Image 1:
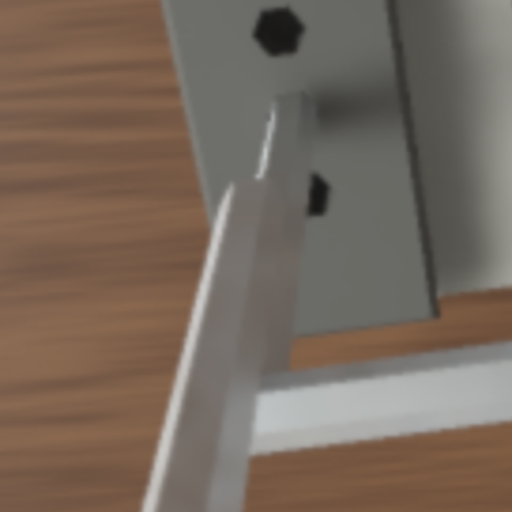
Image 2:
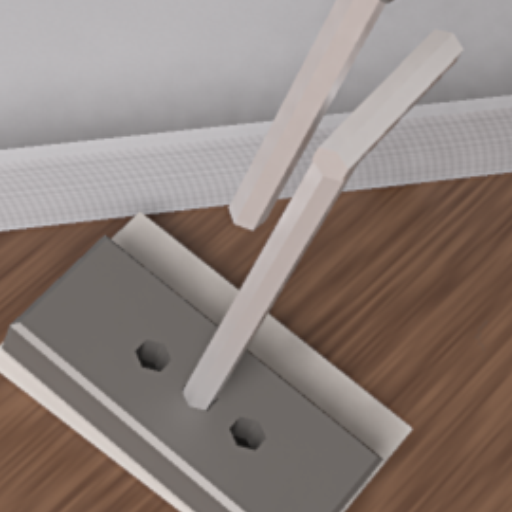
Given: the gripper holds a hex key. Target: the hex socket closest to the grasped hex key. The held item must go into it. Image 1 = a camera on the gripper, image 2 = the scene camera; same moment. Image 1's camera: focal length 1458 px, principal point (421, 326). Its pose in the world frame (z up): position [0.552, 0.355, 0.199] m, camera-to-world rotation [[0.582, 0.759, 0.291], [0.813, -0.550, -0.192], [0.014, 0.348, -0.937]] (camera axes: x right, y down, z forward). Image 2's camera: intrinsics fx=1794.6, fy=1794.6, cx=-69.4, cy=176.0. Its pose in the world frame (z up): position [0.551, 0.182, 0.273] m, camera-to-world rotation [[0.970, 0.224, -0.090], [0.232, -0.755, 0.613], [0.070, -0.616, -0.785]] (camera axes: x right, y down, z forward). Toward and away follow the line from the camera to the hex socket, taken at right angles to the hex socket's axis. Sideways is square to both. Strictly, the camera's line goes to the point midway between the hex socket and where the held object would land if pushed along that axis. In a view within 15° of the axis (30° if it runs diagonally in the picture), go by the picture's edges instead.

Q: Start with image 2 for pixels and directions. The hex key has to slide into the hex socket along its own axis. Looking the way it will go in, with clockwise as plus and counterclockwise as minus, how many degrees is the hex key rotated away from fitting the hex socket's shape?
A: +6°
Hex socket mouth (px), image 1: (279, 31)
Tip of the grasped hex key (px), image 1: (253, 203)
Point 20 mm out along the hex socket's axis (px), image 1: (265, 91)
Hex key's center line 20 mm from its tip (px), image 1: (230, 318)
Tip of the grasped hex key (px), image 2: (246, 215)
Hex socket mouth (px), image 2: (153, 355)
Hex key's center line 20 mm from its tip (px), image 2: (295, 124)
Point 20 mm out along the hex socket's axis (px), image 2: (188, 286)
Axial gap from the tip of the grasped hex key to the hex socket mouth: 40.9 mm
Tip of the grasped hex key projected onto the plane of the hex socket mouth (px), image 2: (166, 365)
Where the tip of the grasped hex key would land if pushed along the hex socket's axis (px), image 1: (284, 54)
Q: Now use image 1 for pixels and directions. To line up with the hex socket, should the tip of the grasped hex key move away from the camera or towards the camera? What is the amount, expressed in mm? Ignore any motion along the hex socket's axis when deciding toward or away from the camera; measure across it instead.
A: 2.1 mm towards
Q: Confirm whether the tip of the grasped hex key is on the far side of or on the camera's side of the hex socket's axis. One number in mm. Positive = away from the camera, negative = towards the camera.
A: 2.1
